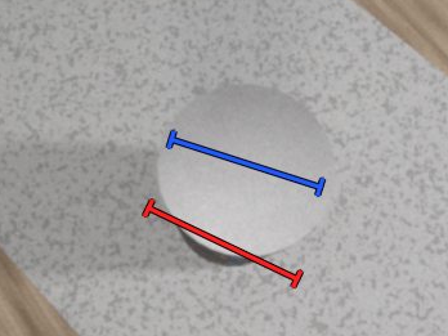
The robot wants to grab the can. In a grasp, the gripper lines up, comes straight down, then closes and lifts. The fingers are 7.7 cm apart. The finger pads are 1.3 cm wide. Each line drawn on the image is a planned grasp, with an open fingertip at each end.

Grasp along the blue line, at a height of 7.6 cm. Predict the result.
It's held firmly, and lifts cleanly.
